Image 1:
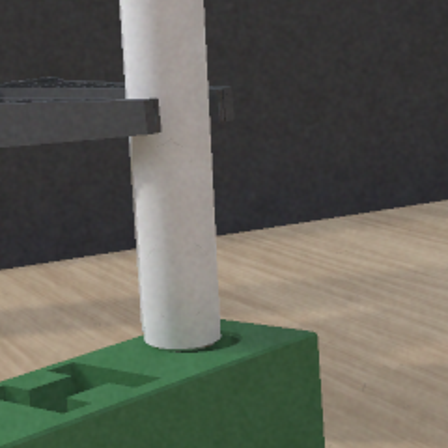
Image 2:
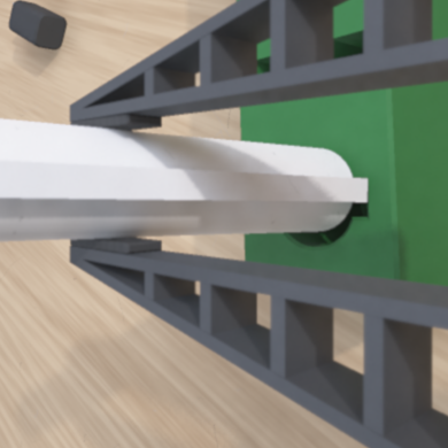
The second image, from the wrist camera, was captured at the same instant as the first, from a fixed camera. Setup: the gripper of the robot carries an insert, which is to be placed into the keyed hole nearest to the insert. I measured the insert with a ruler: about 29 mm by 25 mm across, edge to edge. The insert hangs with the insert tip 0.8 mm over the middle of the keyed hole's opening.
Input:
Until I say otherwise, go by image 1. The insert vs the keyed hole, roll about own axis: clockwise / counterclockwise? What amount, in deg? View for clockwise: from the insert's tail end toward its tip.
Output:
clockwise, 2.8°

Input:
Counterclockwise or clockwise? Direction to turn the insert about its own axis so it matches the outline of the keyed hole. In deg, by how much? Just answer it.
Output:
counterclockwise, 2.8°

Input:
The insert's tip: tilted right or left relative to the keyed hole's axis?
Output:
left

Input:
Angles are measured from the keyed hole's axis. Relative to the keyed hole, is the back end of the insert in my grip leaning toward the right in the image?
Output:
Yes

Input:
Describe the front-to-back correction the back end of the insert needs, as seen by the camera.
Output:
Leaning away from the camera

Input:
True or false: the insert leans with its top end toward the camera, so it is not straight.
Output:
True
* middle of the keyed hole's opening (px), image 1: (199, 341)
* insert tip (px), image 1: (183, 340)
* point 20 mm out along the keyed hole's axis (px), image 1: (194, 282)
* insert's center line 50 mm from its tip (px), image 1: (174, 191)
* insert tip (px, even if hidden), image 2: (318, 189)
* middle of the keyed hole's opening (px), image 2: (311, 204)
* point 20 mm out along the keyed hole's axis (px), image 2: (270, 205)
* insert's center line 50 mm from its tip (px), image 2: (195, 186)
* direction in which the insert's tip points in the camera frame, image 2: [0.84, 0.02, 0.54]
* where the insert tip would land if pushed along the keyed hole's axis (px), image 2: (320, 189)
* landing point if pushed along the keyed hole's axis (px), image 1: (183, 343)

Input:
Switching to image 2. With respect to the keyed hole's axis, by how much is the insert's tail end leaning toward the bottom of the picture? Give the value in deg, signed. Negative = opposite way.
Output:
-1.0

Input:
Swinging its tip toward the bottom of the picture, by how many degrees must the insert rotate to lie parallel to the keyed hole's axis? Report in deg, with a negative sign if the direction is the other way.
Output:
-1.0
